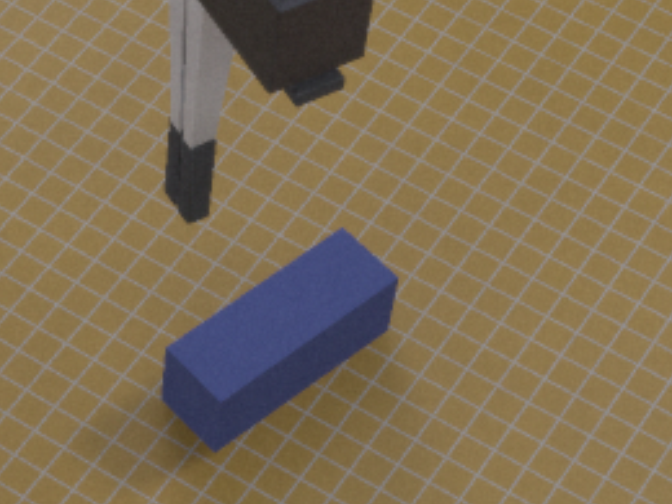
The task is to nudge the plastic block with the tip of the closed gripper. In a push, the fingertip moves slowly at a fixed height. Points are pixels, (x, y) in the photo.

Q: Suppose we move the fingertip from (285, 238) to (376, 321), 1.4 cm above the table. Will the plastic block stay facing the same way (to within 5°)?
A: No
